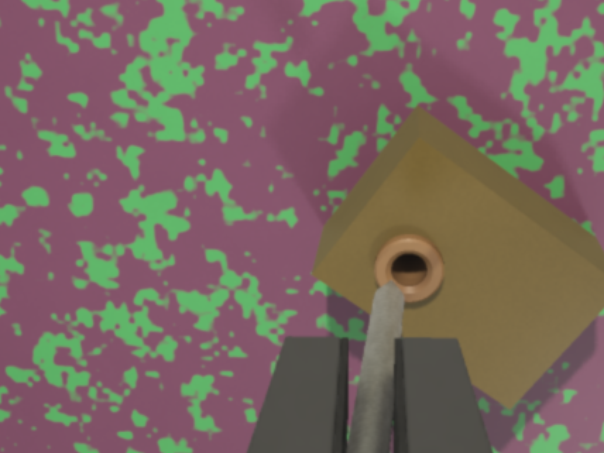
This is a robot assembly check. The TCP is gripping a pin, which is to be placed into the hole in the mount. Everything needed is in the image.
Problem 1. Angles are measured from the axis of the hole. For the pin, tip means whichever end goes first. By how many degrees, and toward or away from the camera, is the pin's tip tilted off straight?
2 degrees, away from the camera.

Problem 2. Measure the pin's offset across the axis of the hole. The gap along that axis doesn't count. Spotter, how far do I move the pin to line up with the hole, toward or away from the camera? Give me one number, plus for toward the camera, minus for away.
-2 mm

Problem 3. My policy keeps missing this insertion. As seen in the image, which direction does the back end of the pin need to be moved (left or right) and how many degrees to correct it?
Right, 2 degrees

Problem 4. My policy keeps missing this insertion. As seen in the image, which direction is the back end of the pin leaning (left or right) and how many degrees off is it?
Left, 2 degrees

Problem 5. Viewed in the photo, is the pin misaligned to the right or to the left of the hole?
Left
